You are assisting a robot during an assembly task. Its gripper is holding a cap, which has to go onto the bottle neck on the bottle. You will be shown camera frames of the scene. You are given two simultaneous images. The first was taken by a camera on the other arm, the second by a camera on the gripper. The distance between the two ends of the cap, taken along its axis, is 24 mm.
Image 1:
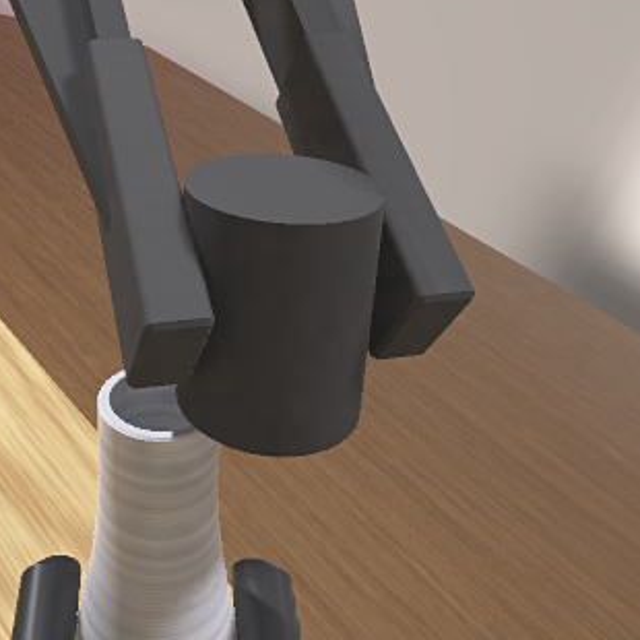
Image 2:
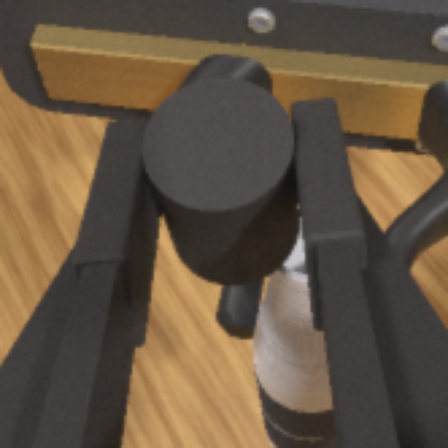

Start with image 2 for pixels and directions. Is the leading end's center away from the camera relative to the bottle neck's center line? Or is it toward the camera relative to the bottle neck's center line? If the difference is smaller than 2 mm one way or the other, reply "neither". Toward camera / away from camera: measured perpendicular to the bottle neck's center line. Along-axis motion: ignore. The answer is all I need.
away
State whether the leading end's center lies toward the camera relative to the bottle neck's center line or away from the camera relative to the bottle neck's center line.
away
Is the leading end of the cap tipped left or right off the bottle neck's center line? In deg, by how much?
right, 1°
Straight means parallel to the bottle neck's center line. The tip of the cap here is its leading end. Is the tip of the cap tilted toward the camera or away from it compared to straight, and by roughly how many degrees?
Away from the camera, 2°
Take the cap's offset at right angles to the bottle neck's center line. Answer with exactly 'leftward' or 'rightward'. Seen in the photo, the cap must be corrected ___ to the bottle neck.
rightward
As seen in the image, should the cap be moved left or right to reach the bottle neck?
Right
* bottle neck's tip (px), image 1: (159, 397)
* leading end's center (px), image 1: (266, 398)
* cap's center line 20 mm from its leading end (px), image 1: (280, 219)
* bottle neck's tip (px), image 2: (310, 240)
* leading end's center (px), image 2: (235, 227)
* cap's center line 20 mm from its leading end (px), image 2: (220, 157)
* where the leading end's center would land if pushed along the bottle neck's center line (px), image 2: (235, 228)
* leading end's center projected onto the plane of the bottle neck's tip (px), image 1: (266, 402)
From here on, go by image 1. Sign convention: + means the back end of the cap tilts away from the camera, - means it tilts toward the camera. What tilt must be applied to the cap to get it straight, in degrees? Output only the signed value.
-2
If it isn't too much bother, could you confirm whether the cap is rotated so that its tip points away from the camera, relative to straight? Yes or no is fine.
No
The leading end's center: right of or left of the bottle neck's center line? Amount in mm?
right, 11 mm
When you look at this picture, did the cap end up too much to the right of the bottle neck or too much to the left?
right
